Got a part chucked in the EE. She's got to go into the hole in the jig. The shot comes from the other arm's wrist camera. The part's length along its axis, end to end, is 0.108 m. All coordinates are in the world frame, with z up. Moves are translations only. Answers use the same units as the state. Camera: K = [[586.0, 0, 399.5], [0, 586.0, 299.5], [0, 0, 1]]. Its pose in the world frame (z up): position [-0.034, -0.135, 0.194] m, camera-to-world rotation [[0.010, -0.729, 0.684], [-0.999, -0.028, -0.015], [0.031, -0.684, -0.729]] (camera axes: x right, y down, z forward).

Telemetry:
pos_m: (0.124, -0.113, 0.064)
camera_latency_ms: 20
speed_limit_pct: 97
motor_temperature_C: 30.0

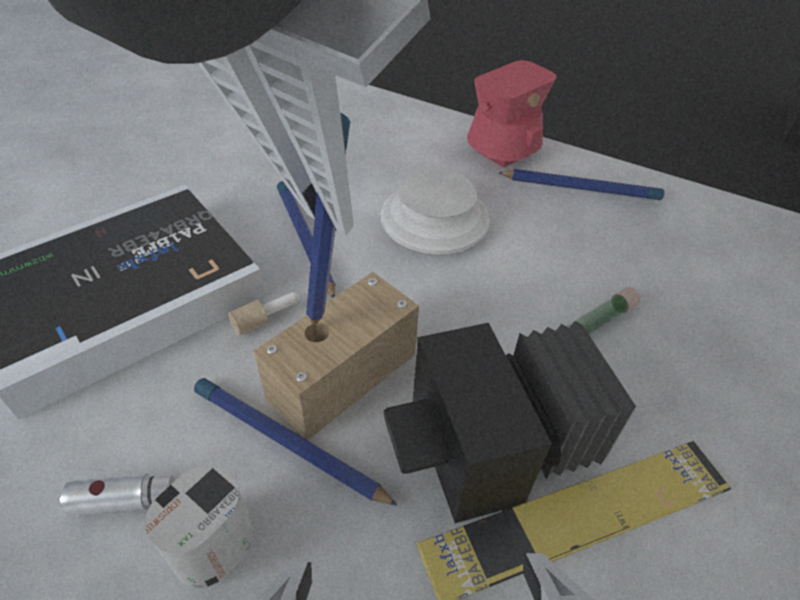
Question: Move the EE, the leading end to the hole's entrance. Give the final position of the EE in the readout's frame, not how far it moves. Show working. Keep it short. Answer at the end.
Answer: Now at (0.124, -0.113, 0.064)
Move by (-0.003, -0.002, -0.001)
x: 0.124 - 0.003 = 0.121
y: -0.113 - 0.002 = -0.115
z: 0.064 - 0.001 = 0.063
Final answer: (0.121, -0.115, 0.063)
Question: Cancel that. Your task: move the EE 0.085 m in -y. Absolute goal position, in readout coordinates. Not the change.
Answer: (0.124, -0.198, 0.064)
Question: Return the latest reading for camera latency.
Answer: 20 ms
